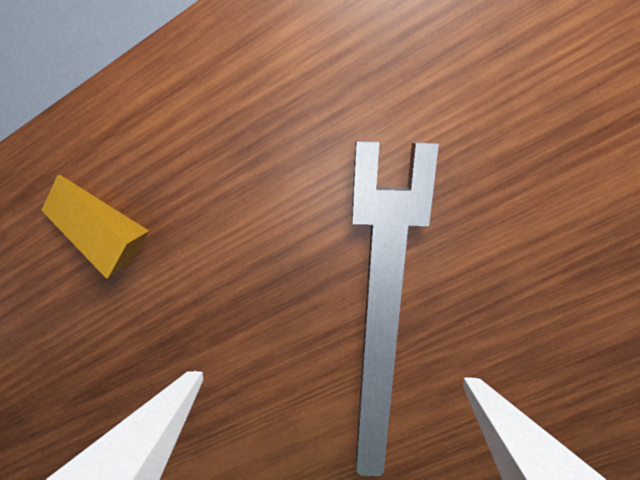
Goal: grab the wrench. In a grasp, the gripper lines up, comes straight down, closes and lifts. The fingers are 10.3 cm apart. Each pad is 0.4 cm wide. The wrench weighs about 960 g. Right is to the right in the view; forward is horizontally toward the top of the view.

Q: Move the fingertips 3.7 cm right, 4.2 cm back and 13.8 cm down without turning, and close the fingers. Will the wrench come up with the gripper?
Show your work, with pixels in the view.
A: Open fingertips: (314, 306) and (444, 308)
Their height above the table: 0.9 cm
Way in: clear.
The fingers overlap it by 0.5 cm from their tips.
Width at the pads: 2.4 cm
Once gripped, the pads press on it head-on.
Weight: about 960 g
Center of mass: (381, 315), 0.8 cm horizontally from the middle of where it's gripped
The pads can hold that.
Answer: Yes.

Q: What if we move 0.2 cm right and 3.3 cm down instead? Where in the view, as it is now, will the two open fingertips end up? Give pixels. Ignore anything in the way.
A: (230, 330) and (444, 335)

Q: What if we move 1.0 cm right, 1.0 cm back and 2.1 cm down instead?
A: (241, 364) and (466, 369)
